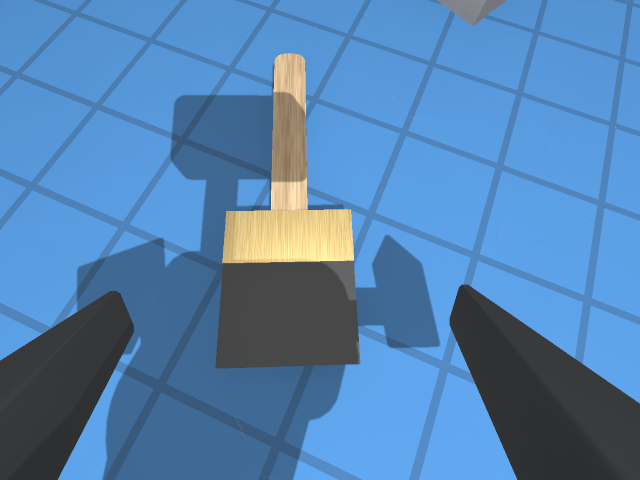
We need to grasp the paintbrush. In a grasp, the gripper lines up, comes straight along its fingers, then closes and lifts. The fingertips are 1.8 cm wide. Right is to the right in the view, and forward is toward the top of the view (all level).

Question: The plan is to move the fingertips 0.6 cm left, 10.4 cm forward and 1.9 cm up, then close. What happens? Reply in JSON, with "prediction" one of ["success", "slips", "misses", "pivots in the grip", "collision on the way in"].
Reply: {"prediction": "misses"}

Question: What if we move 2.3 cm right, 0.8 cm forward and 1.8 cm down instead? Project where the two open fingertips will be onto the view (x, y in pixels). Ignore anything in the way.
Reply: (217, 294) and (489, 289)

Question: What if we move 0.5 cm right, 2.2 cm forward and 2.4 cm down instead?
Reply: (181, 263) and (435, 259)
